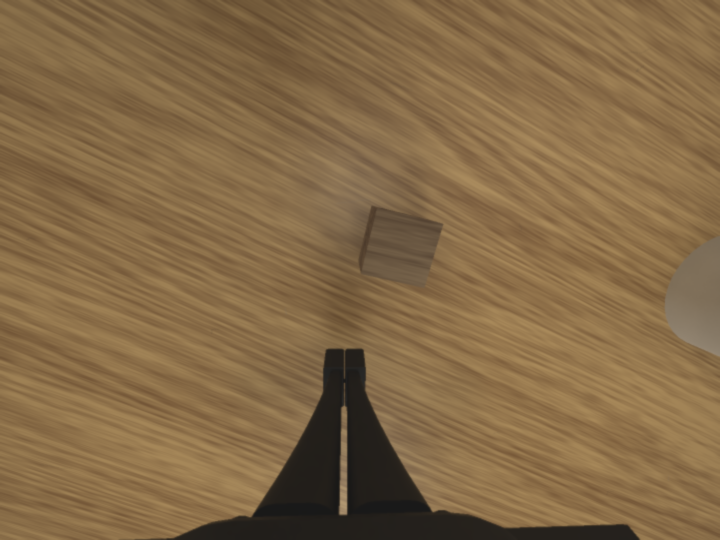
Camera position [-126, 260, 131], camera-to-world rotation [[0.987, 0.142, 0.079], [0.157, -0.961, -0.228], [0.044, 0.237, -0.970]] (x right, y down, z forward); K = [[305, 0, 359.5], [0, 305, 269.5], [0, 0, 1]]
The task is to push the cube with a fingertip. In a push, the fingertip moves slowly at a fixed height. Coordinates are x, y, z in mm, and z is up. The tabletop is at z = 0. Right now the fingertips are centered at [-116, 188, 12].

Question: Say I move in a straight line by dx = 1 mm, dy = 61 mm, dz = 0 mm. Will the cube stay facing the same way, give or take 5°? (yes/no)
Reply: no

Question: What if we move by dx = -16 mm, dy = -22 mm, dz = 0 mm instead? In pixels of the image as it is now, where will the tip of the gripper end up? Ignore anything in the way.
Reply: [302, 405]
